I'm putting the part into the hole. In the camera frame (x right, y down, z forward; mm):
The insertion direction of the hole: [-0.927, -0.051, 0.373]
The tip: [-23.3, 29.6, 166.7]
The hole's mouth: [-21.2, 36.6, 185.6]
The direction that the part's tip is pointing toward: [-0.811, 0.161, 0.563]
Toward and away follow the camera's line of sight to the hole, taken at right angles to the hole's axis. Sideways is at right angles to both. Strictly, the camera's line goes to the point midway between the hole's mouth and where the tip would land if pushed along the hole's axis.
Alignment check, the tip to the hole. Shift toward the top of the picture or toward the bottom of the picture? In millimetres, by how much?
2.8 mm down

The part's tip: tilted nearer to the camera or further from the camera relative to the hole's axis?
further

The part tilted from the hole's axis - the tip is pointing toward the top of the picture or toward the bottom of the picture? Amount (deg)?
9° down

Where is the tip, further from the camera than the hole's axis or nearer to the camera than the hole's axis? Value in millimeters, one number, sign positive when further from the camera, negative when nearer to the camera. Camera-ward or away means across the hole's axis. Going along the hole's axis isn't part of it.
-19.5
